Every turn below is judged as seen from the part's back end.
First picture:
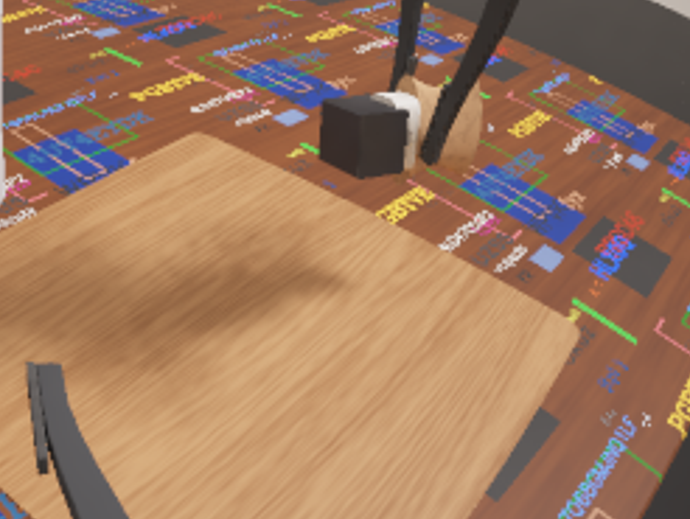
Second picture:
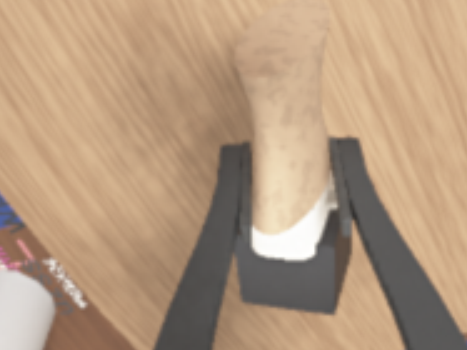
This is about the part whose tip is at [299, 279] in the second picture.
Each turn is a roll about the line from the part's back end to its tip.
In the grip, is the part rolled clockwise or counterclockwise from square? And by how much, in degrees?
Clockwise, 17°
